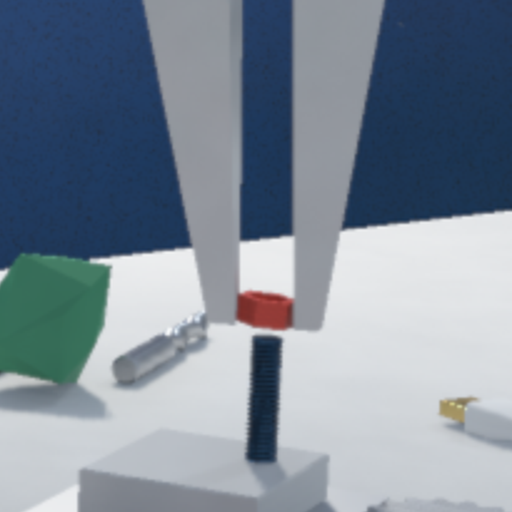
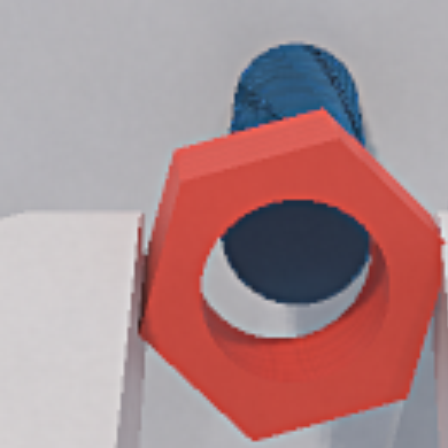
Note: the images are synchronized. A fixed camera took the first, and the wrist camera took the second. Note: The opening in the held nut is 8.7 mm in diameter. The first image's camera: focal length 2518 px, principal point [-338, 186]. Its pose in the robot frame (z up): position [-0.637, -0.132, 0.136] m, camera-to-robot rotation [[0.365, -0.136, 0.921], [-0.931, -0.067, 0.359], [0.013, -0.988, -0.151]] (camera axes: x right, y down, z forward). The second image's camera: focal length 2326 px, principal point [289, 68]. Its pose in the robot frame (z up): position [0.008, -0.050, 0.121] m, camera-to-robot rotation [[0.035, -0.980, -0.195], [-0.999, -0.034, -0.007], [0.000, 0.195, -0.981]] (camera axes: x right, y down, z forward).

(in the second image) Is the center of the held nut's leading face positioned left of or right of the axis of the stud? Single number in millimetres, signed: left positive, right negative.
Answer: +1
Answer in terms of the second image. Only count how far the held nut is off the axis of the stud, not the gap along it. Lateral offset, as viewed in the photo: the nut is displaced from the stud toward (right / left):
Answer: Left
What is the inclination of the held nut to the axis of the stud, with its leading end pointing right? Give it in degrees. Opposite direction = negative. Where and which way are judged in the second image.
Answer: -5
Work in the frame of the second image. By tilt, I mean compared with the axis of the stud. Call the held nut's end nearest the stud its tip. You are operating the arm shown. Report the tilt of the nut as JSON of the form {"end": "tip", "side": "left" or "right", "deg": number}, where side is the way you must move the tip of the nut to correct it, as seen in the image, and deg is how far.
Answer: {"end": "tip", "side": "right", "deg": 5}
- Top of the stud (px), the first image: [267, 337]
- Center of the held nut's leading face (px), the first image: [264, 324]
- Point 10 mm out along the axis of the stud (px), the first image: [269, 297]
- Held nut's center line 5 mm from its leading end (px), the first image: [267, 304]
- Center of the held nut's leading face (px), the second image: [282, 252]
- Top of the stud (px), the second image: [297, 232]
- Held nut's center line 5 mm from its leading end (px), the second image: [291, 280]
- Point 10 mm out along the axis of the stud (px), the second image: [298, 290]
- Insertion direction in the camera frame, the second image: [0.00, -0.20, 0.98]
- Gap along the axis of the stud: 3 mm
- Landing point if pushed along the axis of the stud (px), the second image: [282, 234]
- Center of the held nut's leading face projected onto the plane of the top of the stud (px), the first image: [264, 337]
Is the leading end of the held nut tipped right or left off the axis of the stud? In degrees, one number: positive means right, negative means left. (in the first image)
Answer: -5
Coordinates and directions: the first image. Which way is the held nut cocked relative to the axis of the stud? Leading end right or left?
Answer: Left
